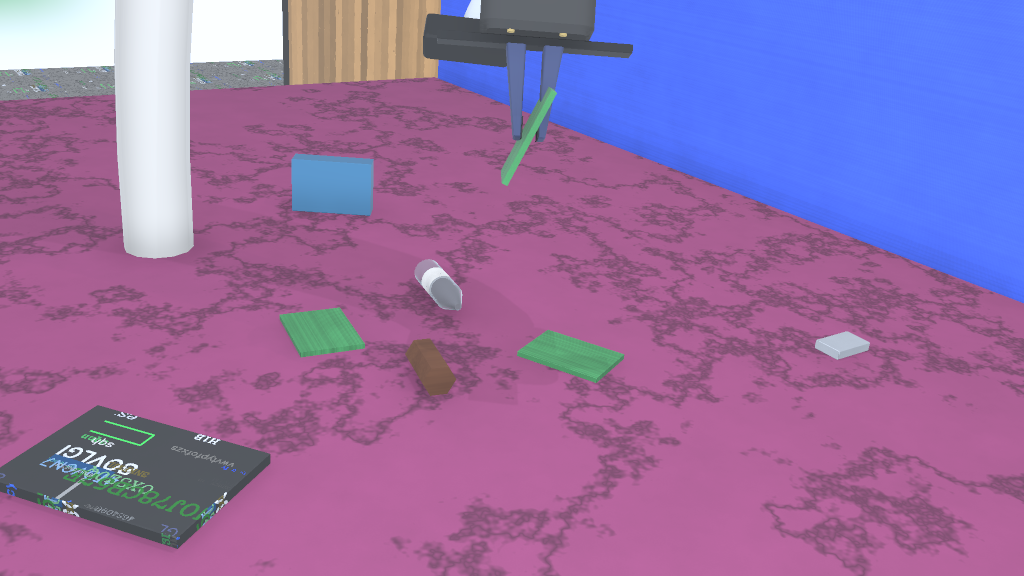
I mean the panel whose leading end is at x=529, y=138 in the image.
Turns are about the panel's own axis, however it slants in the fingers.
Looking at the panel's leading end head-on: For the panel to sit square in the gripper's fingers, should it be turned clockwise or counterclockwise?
counterclockwise
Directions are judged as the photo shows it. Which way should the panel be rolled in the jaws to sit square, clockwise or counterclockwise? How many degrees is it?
23.8 degrees counterclockwise
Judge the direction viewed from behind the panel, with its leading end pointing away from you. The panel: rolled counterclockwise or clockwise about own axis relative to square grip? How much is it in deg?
23.8 degrees counterclockwise
